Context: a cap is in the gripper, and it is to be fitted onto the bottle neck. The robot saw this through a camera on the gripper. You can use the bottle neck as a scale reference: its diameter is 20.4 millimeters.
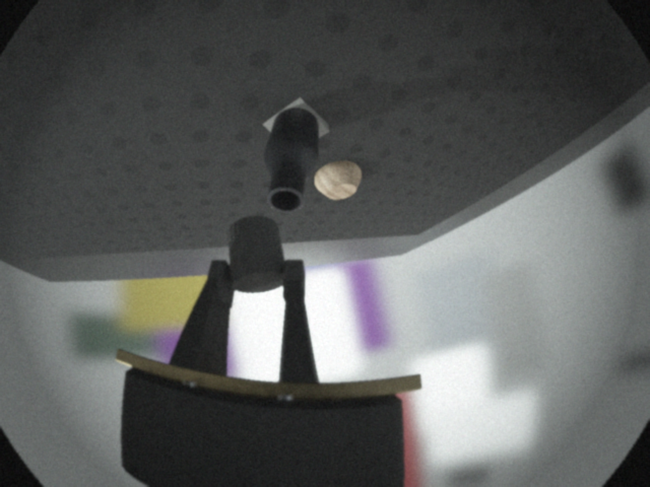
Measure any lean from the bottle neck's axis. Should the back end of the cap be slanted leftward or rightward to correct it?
It should be slanted leftward.
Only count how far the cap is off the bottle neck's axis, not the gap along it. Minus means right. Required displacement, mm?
-14 mm
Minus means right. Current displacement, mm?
14 mm
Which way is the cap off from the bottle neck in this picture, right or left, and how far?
Left, 14 mm
